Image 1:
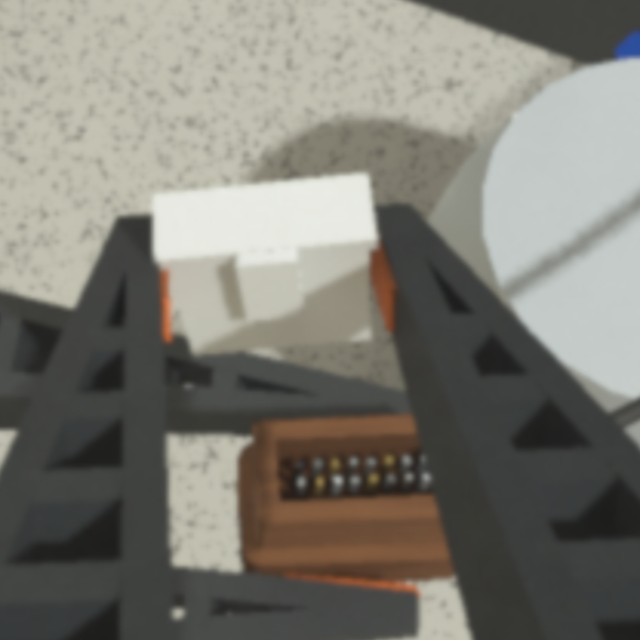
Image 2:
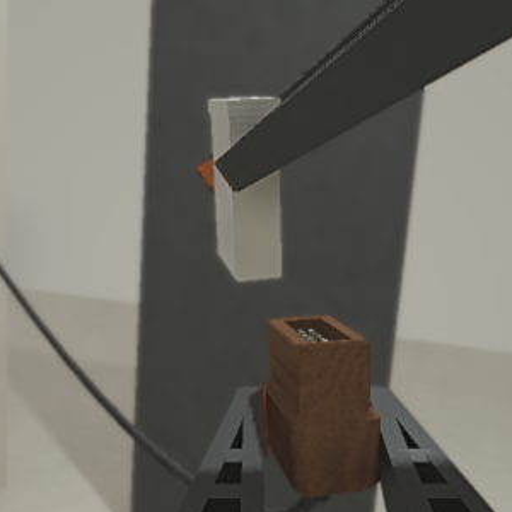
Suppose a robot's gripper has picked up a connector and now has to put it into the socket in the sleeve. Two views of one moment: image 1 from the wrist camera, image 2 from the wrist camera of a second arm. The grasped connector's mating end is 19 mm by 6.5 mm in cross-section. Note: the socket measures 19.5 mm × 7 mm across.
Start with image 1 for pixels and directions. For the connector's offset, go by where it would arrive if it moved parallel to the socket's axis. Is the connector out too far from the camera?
Yes
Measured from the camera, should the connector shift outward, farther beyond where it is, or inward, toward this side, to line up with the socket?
Inward
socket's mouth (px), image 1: (364, 466)
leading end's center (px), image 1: (279, 320)
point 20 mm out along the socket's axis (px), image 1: (385, 403)
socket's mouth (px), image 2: (314, 329)
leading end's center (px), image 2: (247, 266)
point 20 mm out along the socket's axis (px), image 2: (311, 209)
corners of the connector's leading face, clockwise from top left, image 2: (218, 254), (257, 252), (281, 278), (236, 282)
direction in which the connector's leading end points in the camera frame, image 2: [0.03, 0.95, 0.32]
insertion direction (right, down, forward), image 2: [0.04, 0.98, 0.21]
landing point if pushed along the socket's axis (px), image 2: (251, 346)
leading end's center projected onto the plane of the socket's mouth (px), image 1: (274, 363)
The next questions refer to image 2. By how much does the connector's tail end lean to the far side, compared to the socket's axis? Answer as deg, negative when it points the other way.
-6
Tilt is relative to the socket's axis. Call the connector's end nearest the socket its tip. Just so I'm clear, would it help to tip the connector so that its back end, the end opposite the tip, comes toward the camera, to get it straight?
No
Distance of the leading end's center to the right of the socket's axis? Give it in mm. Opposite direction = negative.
-10.4
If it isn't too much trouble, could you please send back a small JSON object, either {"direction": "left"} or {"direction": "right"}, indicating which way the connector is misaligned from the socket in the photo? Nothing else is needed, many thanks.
{"direction": "left"}
